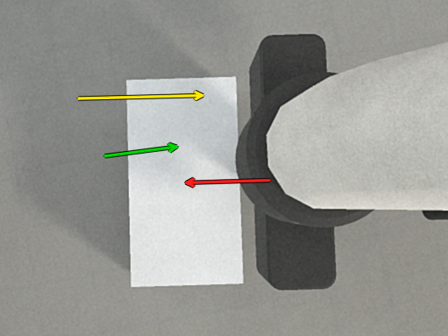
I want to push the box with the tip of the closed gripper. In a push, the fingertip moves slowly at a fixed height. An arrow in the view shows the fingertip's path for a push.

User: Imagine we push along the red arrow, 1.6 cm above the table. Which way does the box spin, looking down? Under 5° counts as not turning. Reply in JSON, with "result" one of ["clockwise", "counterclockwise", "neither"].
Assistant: {"result": "neither"}
